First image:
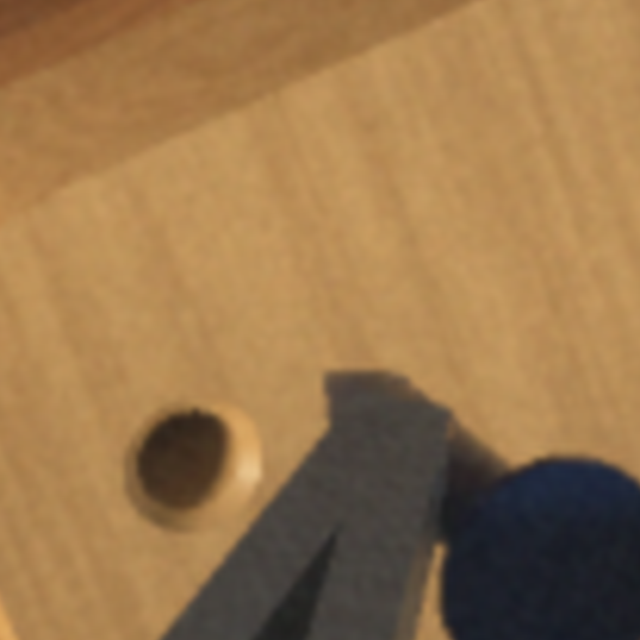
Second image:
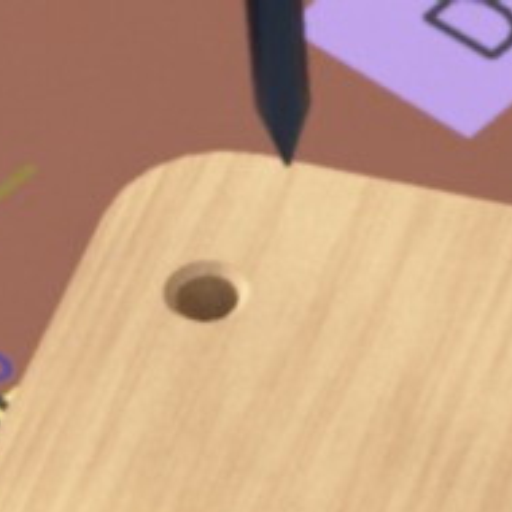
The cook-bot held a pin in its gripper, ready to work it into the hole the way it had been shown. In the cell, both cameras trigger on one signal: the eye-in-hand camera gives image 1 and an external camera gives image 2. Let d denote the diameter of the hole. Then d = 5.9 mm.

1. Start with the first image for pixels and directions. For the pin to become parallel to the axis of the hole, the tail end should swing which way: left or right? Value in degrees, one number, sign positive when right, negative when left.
-2
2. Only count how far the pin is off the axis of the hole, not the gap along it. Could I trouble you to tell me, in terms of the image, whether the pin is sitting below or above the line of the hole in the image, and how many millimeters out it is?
Above, 8 mm
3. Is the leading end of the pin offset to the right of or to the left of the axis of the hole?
right
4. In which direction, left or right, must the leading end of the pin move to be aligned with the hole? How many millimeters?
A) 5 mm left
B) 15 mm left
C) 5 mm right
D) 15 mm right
A
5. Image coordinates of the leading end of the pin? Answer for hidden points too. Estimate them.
(329, 377)
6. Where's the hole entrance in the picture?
(193, 465)
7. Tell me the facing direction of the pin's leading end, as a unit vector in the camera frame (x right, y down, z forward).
[-0.51, -0.17, 0.84]
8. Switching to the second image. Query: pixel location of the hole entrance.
(206, 291)
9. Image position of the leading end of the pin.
(287, 164)
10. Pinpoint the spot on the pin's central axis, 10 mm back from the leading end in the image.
(280, 82)
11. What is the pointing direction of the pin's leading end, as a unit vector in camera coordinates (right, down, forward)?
[-0.05, 0.56, 0.83]
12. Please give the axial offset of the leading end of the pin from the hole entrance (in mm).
12 mm
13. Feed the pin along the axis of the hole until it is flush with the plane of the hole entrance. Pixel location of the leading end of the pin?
(298, 260)
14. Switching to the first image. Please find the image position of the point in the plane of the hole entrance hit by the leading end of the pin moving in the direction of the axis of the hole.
(268, 318)
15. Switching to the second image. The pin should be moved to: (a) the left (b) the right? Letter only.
a
